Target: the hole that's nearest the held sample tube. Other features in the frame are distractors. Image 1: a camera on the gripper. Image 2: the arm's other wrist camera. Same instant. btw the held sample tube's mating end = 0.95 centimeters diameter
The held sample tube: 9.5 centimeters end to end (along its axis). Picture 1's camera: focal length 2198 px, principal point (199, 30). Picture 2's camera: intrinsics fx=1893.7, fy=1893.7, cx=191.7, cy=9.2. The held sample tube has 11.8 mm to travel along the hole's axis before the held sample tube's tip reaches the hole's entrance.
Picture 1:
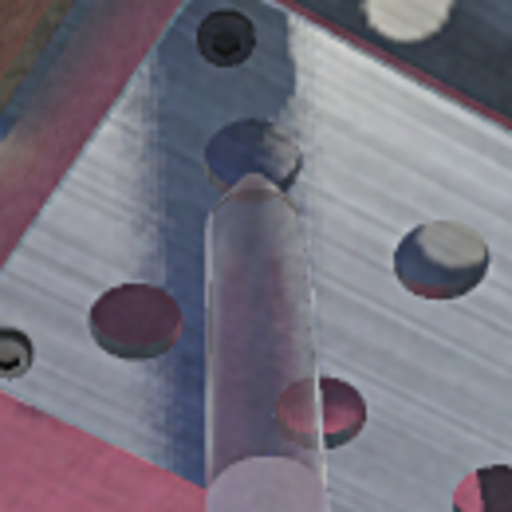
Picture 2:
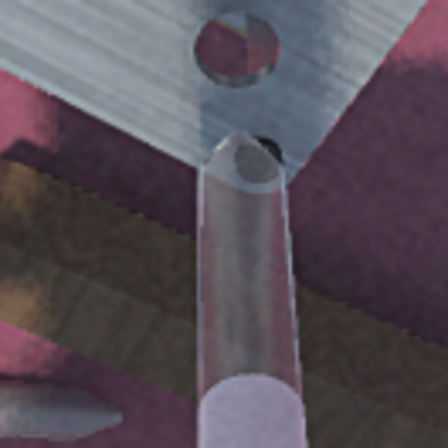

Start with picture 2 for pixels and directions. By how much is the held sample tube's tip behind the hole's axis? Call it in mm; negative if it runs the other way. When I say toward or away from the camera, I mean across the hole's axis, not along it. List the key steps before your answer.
Picture 2: tip at (239, 139), hole at (237, 50)
Picture 1: tip at (254, 182), hole at (252, 161)
Let g be the gap along the axis, d the offset away from picture 2's camera, and s the offset to the right in picture 2
s ≈ -0.2 mm
In picture 2 it looks 9.9 mm out along the axis: 0.49 g + 0.87 d = 9.9
In picture 1 it looks 2.0 mm out along the axis: 0.52 g - 0.85 d = 2.0
Solving: g = 11.7 mm, d = 4.8 mm
Answer: 4.8
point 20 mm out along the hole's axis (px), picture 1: (256, 272)
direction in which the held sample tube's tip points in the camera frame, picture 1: [0.00, -0.47, 0.88]
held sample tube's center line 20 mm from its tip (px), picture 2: (243, 242)
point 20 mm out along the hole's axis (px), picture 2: (241, 141)
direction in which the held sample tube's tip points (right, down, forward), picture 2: [0.00, -0.47, 0.88]
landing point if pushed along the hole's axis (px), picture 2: (237, 85)
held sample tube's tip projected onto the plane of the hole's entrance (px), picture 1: (251, 121)
